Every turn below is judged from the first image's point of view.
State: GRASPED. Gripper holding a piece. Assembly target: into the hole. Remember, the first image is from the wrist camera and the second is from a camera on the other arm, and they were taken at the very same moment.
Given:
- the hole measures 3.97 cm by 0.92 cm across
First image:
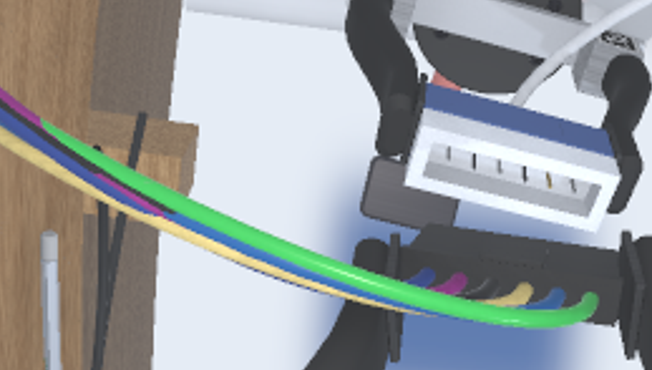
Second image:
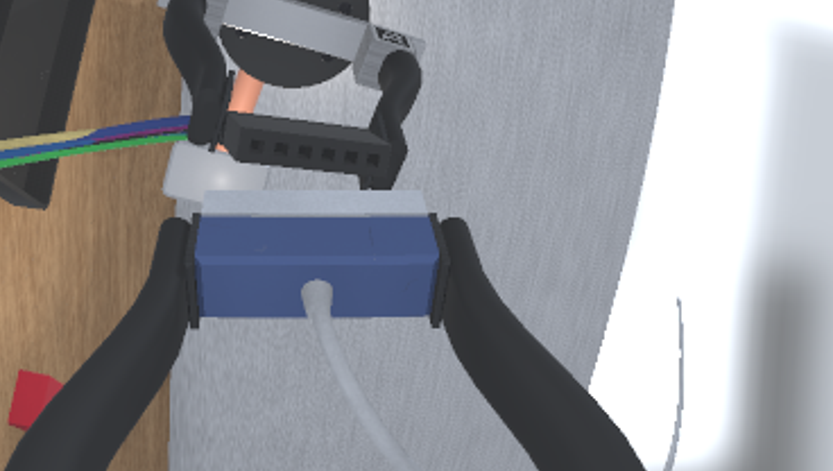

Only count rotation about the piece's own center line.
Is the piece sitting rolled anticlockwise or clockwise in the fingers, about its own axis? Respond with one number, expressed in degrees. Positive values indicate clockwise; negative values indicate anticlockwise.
6.5
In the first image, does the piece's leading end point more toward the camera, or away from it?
Away
